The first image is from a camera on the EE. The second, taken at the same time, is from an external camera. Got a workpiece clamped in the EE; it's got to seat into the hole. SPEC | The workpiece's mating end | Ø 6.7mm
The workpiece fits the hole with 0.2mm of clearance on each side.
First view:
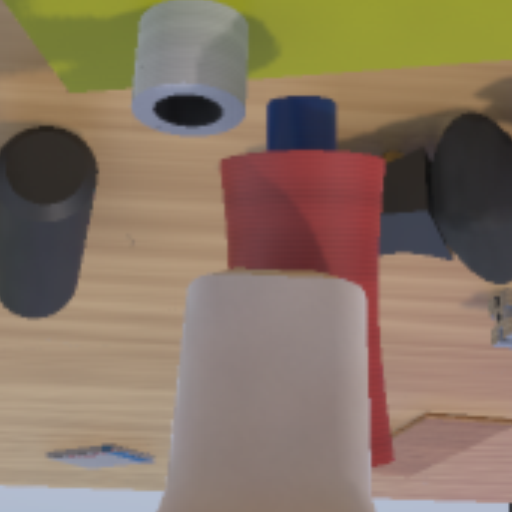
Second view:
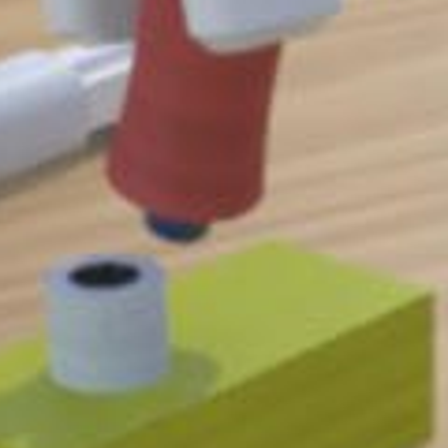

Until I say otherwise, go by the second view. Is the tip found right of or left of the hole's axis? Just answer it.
Right

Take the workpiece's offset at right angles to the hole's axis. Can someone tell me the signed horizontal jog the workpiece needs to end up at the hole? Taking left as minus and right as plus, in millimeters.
-7.2 mm

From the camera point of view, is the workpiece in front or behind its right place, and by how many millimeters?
Behind, 9.8 mm

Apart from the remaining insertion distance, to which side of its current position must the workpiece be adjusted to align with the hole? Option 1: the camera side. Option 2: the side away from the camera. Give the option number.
1

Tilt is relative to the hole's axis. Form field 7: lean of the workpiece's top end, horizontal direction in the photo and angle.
Right, 10°

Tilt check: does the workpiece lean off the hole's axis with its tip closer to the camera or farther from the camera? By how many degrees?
14° farther

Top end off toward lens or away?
toward
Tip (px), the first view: [301, 102]
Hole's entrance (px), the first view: [188, 110]
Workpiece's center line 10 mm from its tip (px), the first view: [302, 206]
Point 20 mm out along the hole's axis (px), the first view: [174, 307]
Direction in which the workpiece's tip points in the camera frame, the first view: [0.00, -0.96, 0.28]
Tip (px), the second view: [176, 225]
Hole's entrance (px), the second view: [105, 275]
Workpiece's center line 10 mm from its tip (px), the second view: [191, 142]
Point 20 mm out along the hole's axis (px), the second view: [93, 77]
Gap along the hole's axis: 1.1 mm
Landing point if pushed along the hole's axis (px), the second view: [177, 235]
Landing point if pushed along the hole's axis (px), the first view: [301, 92]
